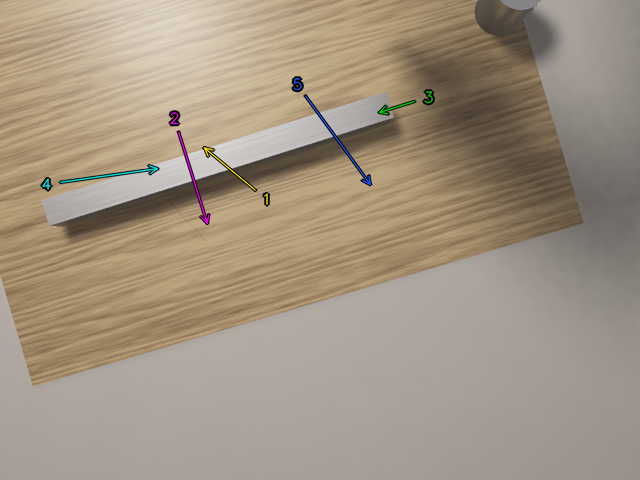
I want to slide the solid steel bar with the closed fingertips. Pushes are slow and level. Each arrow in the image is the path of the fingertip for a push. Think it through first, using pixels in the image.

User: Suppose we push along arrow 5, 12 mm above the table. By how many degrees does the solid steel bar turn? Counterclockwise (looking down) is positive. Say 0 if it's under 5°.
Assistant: Center of mass: (220, 161)
Path: (305, 95) to (370, 184)
Looking along the push, its line passes 80 mm left of the center of mass.
Pushing on the left turns it clockwise.
Answer: -23
